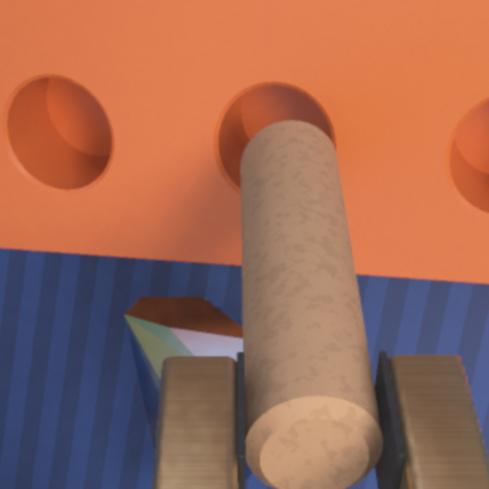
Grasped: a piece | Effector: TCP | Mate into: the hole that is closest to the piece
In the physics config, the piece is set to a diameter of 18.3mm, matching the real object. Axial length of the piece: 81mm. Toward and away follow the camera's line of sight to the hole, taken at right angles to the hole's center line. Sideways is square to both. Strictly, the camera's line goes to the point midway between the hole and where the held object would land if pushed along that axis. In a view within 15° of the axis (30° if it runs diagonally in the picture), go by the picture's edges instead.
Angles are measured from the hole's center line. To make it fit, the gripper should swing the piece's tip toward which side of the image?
Right
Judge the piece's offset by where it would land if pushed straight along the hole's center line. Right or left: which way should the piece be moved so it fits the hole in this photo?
left
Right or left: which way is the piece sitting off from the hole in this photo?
right
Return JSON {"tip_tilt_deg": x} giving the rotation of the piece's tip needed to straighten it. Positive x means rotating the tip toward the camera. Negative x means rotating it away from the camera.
{"tip_tilt_deg": -3}
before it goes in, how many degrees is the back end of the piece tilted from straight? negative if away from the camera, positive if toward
-3°
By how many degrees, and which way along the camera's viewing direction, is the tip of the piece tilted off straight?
3° toward the camera
